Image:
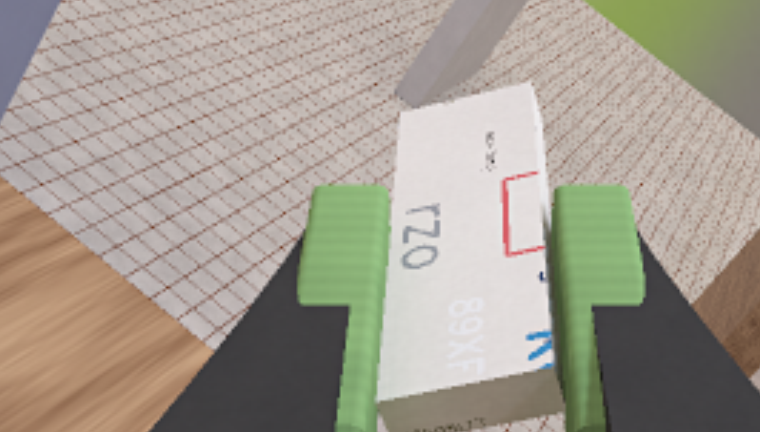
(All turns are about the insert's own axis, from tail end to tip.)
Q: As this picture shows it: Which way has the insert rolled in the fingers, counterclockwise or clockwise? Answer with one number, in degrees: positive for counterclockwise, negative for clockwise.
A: 15
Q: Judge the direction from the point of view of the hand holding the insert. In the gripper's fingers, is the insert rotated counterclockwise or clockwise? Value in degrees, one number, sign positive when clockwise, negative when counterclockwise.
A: -15
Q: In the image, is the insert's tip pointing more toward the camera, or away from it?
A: away
